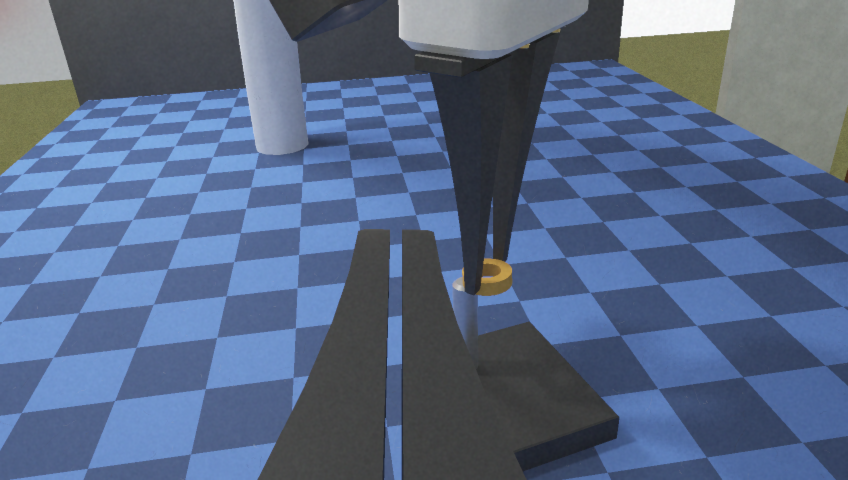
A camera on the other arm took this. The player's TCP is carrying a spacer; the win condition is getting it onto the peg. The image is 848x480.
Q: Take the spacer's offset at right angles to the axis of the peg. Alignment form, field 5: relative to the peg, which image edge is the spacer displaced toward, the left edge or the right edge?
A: Right edge
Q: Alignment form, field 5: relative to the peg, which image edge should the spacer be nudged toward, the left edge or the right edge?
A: Left edge
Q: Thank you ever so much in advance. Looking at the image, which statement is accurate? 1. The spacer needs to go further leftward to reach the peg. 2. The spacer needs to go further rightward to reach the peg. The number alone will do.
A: 1
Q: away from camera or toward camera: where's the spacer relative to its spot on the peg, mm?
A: toward camera, 7.0 mm
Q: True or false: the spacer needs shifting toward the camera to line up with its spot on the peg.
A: False
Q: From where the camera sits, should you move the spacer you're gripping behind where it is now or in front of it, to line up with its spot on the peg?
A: Behind
